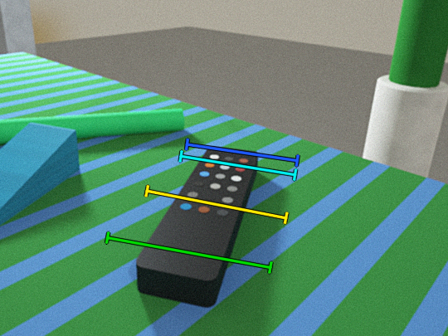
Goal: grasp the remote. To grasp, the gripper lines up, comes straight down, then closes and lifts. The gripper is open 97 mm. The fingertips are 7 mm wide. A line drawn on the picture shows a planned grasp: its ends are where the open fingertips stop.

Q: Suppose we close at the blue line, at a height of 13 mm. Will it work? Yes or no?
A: No
